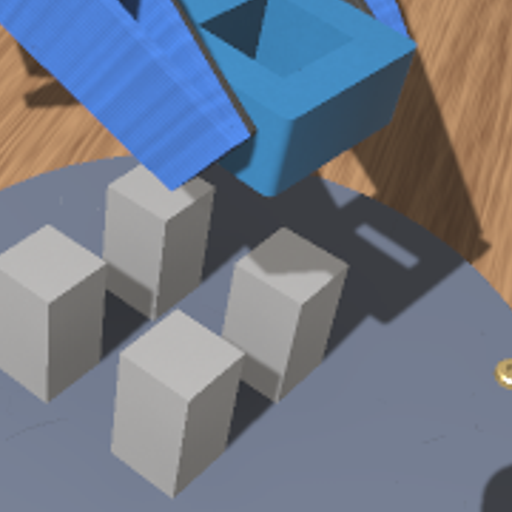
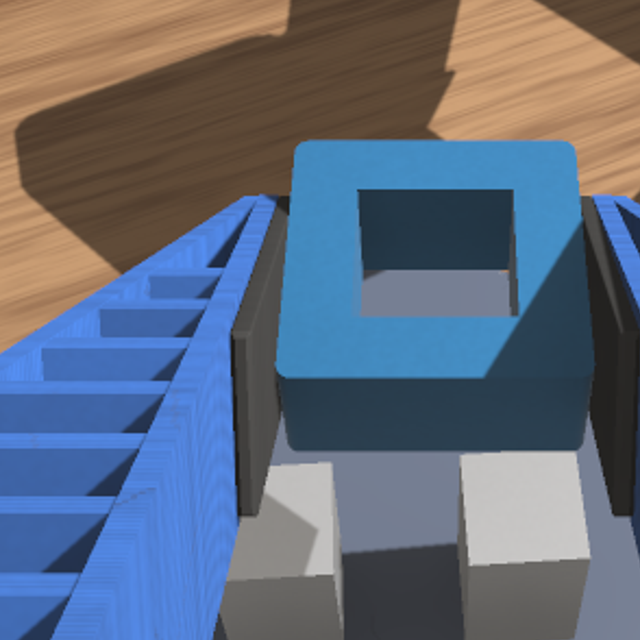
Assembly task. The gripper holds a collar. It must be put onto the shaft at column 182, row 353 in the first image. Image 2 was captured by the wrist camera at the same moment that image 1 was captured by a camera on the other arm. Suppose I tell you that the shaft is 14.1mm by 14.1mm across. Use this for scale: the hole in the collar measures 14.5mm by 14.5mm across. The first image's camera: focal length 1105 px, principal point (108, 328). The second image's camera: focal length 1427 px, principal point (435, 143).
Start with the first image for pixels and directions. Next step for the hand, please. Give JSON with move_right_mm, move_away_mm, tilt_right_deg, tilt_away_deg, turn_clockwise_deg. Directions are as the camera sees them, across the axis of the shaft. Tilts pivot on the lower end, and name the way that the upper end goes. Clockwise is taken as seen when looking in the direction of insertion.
{"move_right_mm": -5.2, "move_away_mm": -9.2, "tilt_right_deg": -2, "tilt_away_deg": 2, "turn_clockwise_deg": -4}
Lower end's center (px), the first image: (258, 110)
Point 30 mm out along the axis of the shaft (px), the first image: (204, 206)
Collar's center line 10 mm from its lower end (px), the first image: (272, 47)
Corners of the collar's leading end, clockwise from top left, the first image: (120, 98), (249, 32), (394, 121), (269, 201)
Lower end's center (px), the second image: (435, 330)
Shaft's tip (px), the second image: (523, 505)
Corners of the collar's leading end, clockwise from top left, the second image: (304, 222), (566, 222), (584, 453), (286, 453)
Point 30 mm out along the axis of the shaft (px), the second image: (537, 375)
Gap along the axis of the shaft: 40.6 mm
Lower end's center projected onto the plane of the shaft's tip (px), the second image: (435, 514)
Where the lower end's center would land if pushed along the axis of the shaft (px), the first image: (221, 318)
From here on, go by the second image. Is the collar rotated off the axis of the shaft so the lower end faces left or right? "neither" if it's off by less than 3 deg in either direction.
neither
